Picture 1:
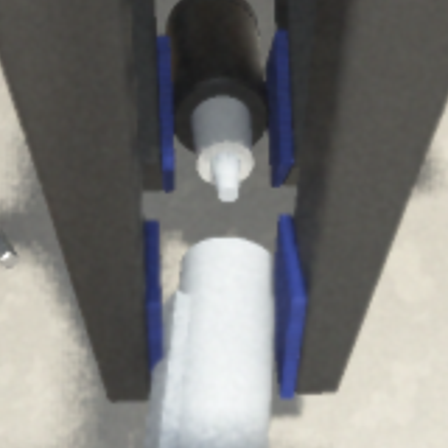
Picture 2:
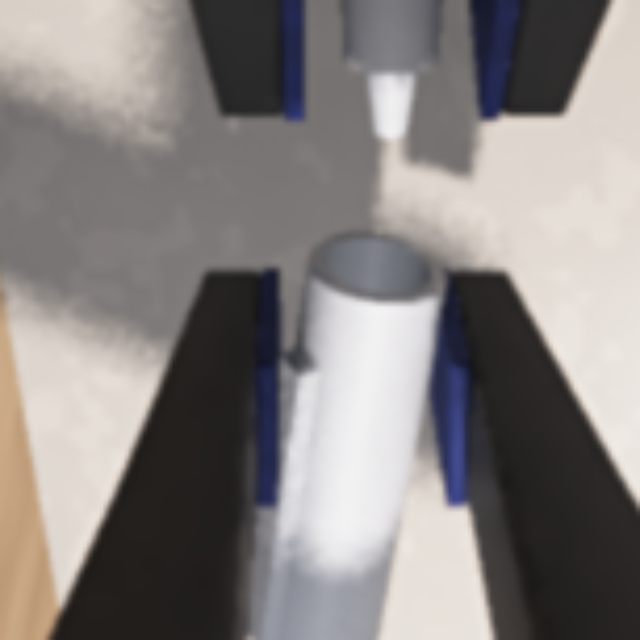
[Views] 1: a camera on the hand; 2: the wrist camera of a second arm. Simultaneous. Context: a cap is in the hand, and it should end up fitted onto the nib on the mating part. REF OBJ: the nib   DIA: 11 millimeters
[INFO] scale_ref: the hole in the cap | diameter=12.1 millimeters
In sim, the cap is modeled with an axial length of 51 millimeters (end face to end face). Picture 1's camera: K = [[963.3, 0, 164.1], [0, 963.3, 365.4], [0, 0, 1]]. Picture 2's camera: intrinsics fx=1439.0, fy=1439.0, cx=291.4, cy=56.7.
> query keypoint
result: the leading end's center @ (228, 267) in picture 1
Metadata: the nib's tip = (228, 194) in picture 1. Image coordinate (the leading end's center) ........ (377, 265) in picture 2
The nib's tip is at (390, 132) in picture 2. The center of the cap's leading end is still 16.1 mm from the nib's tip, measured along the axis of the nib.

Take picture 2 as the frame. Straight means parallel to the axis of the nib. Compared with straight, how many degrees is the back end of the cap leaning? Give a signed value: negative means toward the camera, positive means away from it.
+5°

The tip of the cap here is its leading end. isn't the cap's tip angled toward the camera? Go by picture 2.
yes

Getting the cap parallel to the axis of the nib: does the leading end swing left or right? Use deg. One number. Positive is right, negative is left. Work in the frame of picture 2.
-8

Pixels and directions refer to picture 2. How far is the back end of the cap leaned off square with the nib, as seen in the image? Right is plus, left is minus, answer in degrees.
-8°

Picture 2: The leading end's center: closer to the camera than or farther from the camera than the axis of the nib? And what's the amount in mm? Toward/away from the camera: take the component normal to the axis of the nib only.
farther, 1 mm

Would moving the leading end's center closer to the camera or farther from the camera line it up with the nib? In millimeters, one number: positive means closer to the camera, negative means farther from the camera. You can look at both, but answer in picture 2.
+1
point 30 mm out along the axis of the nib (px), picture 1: (242, 328)
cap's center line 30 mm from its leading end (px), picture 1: (215, 429)
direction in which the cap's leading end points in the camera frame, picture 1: [0.10, -0.84, 0.53]
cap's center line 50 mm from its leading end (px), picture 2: (319, 614)
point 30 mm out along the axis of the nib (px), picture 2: (386, 381)
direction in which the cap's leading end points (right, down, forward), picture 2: [0.12, -0.92, -0.37]
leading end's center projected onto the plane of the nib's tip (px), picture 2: (379, 129)
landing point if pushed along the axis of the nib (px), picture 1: (221, 199)

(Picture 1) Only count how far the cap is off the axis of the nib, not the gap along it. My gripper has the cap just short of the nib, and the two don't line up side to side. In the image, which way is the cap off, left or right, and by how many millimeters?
Left, 1 mm
